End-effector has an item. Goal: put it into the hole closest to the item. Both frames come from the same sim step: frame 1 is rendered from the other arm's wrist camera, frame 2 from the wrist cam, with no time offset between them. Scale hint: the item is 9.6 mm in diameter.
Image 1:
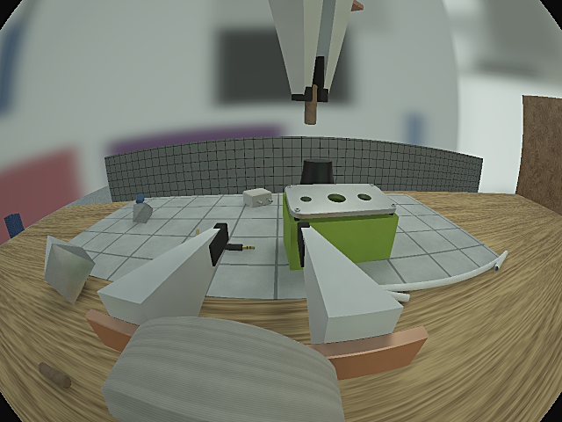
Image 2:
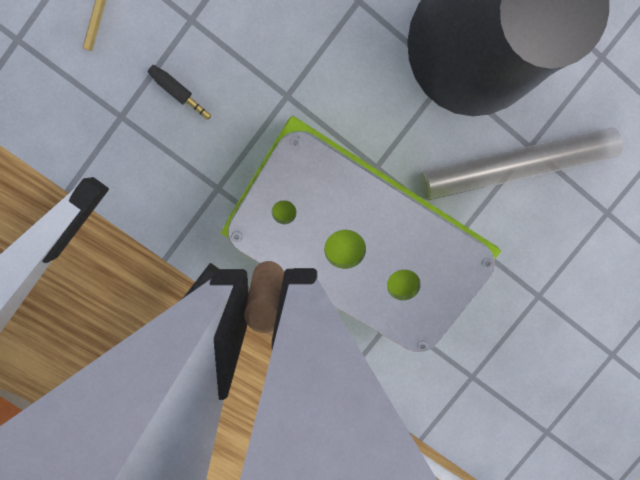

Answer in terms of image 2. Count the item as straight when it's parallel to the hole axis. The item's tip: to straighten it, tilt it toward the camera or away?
Toward, by 5°.
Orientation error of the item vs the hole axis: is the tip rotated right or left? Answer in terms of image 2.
left
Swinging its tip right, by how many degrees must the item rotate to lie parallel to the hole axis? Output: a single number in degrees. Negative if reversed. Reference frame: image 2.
2
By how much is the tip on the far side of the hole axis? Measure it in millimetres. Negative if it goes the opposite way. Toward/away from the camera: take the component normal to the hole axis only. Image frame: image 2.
0
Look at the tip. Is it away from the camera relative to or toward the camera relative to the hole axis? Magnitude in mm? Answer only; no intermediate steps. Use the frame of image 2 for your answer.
0 mm
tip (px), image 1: (310, 124)
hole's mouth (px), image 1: (305, 199)
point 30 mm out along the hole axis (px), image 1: (307, 168)
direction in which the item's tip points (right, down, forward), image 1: [-0.01, 0.90, 0.44]
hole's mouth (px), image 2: (284, 212)
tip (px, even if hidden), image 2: (268, 274)
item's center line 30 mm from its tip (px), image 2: (264, 312)
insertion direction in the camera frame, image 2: [0.01, -0.32, 0.95]
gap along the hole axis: 68 mm
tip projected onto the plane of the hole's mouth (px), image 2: (284, 212)
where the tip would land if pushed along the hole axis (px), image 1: (305, 199)
